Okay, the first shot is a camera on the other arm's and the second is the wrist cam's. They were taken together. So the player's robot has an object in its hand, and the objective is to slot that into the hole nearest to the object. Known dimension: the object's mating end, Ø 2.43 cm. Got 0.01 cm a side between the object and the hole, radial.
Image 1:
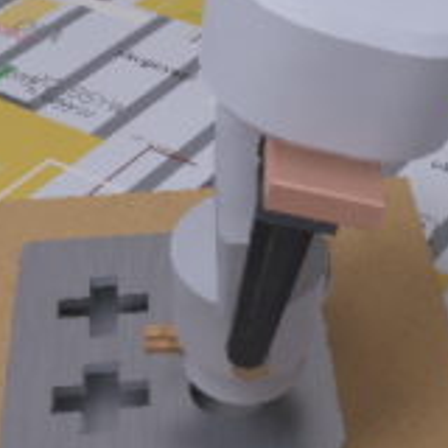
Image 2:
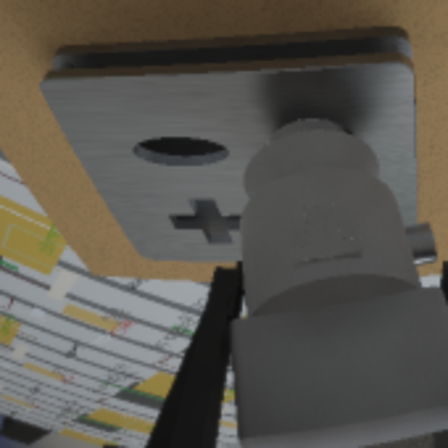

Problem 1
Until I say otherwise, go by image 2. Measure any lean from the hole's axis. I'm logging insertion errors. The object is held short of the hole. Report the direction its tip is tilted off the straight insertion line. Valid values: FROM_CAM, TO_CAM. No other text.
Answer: FROM_CAM
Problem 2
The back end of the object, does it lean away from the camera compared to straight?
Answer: No
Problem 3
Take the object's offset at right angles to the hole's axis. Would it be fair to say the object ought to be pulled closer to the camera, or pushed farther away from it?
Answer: pushed
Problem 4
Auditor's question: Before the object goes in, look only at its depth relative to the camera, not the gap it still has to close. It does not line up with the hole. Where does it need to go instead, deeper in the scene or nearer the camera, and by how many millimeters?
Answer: Deeper in the scene, 3.3 mm
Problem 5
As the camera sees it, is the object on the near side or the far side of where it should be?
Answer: the near side
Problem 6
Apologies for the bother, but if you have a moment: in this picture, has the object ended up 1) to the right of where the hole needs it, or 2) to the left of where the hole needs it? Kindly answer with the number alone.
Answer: 2
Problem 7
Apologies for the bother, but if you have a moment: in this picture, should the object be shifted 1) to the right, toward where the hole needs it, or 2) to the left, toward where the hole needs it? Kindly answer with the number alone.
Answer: 1
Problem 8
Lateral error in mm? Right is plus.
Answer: -1.9 mm
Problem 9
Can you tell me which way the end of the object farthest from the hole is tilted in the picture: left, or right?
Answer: Right
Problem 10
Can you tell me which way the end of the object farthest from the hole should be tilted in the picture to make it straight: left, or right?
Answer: Left
